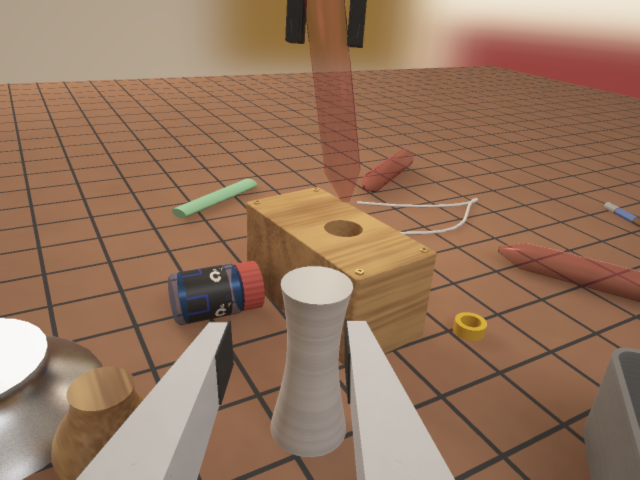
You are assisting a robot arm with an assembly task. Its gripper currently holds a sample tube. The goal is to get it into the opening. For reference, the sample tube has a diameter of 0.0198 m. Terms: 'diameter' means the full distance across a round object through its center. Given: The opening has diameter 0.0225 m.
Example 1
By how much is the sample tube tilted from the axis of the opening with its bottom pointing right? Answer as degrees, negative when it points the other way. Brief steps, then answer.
Bottom at (345, 201)
50 mm back along its center line: (336, 111)
If it were straight, that would be at (353, 111)
The difference has a component of 17.0 px left
At about 1.92 px/mm, that's 17.0 / 1.92 = 8.9 mm
Its top leans asin(8.9 / 50) = 10° that way, so its bottom points right
So: 10
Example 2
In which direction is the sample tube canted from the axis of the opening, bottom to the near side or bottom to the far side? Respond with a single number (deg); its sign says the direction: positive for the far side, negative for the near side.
-2
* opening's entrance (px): (343, 228)
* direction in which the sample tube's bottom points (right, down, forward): [0.12, 0.91, 0.41]
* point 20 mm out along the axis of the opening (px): (346, 195)
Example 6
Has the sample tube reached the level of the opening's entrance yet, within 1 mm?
no
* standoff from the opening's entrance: 16.6 mm
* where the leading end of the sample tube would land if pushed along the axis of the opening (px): (343, 227)
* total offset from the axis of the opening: 0.8 mm
